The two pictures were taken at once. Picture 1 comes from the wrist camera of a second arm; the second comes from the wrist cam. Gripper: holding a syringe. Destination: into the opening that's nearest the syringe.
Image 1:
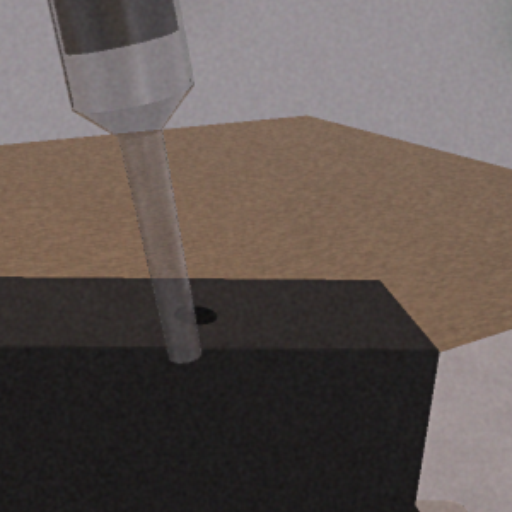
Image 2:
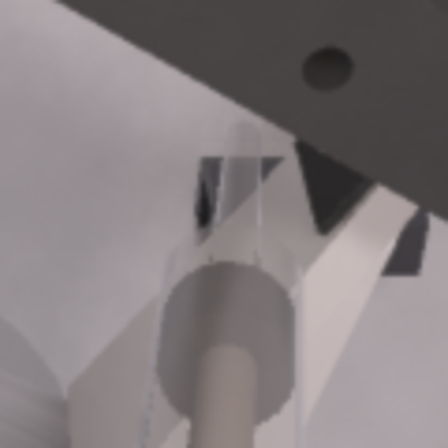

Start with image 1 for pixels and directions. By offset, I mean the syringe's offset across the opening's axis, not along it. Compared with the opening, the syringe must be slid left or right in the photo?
Right
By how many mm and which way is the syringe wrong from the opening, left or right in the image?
0.8 mm left
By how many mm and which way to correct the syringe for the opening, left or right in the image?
0.8 mm right
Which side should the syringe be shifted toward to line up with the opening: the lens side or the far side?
the far side
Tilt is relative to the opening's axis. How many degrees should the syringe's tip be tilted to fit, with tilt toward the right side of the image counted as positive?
-13°
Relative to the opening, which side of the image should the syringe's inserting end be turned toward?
Left
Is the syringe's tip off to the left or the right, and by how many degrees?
The right, 13°
